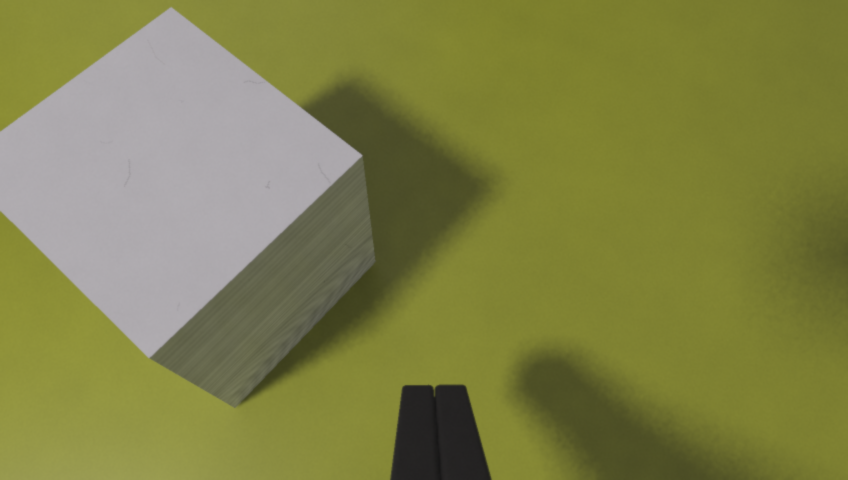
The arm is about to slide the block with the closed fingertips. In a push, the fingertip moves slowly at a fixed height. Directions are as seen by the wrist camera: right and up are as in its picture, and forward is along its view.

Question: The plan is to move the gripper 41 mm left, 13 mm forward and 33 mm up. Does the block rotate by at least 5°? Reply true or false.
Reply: false

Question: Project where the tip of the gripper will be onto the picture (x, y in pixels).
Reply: (245, 242)
